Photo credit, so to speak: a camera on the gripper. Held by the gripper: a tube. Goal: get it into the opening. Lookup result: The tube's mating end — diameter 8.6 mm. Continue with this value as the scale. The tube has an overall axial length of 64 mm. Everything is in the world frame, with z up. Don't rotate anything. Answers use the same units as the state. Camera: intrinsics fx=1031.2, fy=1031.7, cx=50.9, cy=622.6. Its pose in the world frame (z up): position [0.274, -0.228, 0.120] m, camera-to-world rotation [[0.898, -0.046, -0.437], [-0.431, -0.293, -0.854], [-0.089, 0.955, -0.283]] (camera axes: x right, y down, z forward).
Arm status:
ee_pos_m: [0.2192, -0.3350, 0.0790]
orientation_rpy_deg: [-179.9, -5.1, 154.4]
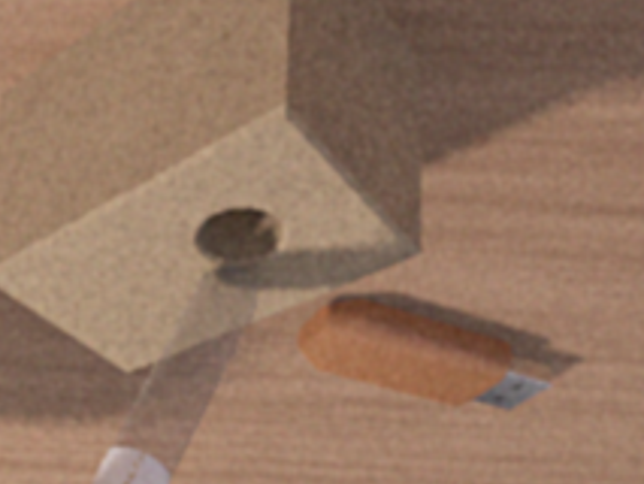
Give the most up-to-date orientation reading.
[-179.9, -5.1, 154.4]

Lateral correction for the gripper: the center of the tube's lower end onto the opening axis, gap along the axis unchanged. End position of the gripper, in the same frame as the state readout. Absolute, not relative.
[0.2214, -0.3283, 0.0790]

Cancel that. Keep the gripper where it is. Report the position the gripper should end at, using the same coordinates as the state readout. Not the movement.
[0.2192, -0.3350, 0.0790]
